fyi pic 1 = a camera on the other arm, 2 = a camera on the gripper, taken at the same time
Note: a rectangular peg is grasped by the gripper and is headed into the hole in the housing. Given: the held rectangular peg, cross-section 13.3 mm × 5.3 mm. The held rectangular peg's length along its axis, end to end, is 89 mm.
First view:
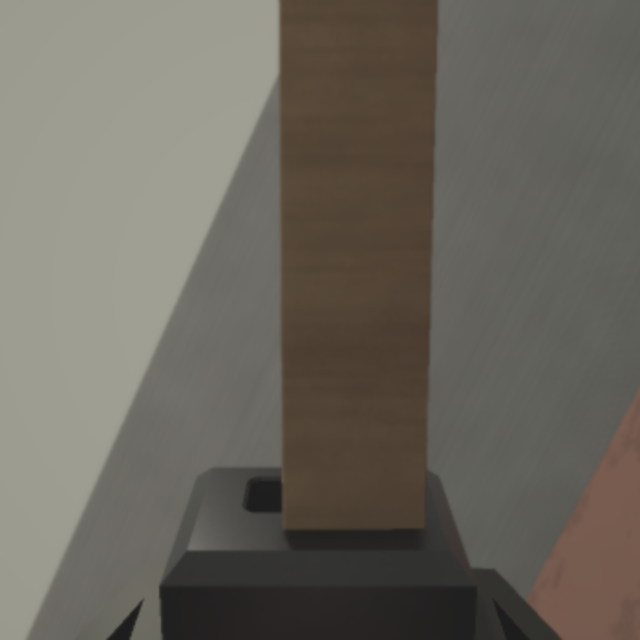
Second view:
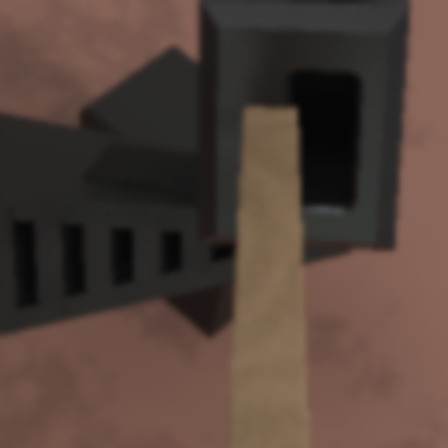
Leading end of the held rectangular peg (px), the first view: (352, 516)
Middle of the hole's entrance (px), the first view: (321, 493)
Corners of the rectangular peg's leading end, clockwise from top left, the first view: (283, 504), (417, 503), (425, 528), (282, 529)
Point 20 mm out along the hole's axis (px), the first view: (322, 304)
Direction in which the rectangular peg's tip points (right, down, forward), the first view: [0.00, 0.99, 0.16]
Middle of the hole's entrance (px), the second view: (321, 142)
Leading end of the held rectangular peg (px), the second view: (269, 167)
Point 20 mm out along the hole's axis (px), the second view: (314, 242)
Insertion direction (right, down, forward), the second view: [0.07, -0.39, 0.92]
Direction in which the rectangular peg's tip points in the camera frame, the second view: [0.01, -0.39, 0.92]
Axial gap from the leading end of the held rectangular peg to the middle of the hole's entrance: 0.3 mm
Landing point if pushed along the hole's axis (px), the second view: (269, 165)
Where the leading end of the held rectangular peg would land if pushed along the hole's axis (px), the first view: (352, 519)
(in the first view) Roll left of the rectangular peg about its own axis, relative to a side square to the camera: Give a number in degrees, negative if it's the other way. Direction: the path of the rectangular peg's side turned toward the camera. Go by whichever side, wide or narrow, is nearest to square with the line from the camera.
-4
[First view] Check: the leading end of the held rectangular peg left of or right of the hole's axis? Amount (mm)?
Right, 3.0 mm
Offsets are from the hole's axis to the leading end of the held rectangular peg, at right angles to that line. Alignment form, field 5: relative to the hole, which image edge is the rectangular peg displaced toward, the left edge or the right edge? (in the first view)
Right edge
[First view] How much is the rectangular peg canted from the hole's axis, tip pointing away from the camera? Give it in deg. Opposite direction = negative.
-3
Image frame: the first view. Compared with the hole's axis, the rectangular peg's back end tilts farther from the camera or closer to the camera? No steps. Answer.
Farther
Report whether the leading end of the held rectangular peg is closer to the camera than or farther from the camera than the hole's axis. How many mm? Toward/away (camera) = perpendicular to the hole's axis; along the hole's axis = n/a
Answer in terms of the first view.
Closer, 5.0 mm
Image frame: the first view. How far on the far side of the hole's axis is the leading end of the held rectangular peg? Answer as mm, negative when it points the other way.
-5.0
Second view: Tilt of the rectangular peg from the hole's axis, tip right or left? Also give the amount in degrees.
Left, 3°
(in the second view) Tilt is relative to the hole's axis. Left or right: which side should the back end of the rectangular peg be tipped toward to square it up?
Left
